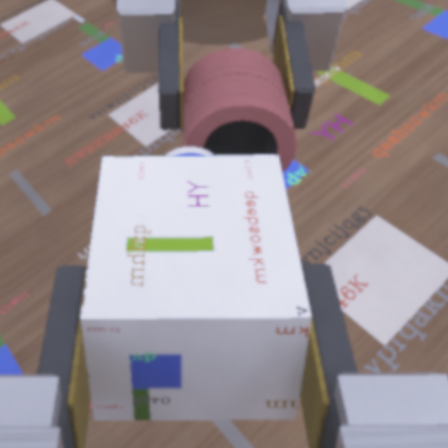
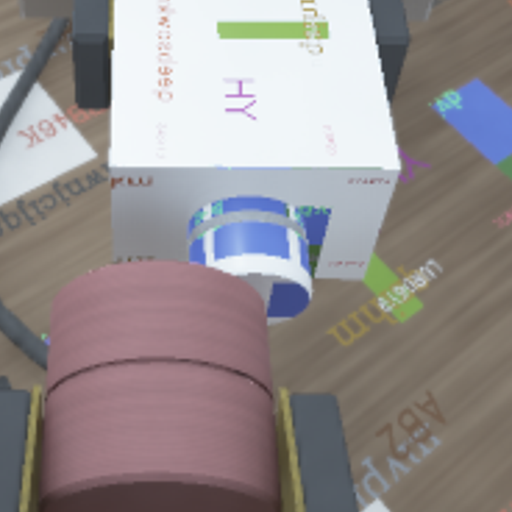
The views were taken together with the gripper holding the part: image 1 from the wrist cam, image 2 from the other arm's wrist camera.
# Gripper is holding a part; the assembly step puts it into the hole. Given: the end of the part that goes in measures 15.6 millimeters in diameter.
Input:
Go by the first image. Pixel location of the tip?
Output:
(189, 171)
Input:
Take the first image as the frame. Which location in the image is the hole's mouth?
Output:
(240, 149)
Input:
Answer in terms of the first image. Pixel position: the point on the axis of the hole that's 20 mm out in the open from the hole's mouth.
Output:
(249, 214)
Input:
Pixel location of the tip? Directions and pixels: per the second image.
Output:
(251, 301)
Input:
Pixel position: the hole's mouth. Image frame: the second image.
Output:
(158, 310)
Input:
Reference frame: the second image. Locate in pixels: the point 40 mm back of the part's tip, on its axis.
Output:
(233, 58)
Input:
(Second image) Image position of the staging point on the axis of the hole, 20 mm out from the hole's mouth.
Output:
(157, 172)
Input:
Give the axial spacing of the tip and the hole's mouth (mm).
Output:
3.3 mm
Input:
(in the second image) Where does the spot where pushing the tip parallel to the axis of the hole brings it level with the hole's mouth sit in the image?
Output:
(253, 325)
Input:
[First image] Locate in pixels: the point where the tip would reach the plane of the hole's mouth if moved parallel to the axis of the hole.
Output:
(189, 161)
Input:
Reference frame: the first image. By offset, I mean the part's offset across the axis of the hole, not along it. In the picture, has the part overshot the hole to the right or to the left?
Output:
It has overshot to the left.
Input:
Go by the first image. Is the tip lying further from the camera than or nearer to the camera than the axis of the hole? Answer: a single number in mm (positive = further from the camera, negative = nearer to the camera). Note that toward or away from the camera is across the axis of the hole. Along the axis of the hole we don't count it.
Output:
2.7
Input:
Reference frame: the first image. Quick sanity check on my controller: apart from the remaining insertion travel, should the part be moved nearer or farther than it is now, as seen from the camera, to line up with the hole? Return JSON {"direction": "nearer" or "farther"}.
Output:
{"direction": "nearer"}
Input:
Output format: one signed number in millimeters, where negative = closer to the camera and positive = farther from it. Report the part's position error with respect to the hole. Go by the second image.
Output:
4.5
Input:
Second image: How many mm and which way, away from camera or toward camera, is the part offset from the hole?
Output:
4.5 mm away from the camera.
